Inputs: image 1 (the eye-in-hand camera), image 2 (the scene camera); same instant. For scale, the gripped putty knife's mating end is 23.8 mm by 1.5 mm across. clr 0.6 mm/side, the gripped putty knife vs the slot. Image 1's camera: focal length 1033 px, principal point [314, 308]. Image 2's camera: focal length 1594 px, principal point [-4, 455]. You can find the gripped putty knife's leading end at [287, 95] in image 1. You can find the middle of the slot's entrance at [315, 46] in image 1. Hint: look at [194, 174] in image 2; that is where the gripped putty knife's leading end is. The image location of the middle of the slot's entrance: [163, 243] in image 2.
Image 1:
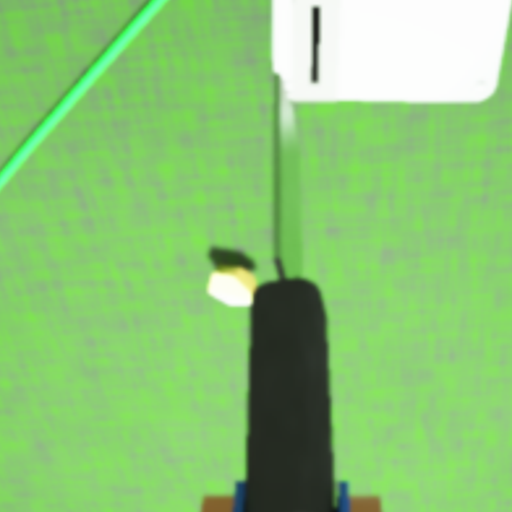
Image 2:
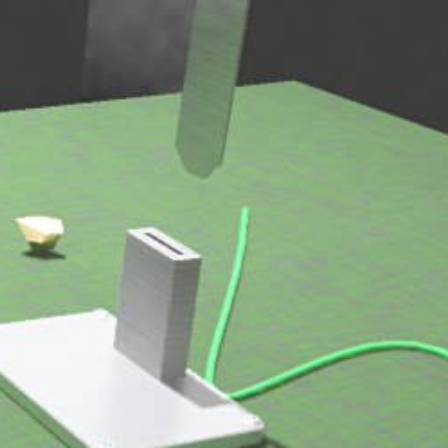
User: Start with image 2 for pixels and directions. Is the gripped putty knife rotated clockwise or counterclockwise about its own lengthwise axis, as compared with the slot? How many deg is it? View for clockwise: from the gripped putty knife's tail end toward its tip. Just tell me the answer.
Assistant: counterclockwise, 12°
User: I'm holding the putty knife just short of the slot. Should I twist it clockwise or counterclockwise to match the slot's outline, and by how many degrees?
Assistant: Clockwise, 12 degrees.
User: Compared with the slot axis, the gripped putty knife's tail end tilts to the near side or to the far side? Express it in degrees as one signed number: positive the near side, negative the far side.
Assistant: 3
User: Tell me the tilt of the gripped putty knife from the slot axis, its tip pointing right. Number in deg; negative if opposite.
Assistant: -1
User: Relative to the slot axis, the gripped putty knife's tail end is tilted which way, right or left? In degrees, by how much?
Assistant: right, 1°
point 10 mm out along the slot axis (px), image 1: [315, 67]
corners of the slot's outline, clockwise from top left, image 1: [311, 4], [321, 4], [319, 85], [309, 84]
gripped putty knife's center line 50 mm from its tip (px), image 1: [288, 224]
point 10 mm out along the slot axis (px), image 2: [166, 219]
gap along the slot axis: 28.3 mm
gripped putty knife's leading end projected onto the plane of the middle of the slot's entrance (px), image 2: [185, 245]
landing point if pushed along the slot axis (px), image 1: [288, 32]
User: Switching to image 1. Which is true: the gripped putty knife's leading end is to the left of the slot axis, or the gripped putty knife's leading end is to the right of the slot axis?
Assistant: left
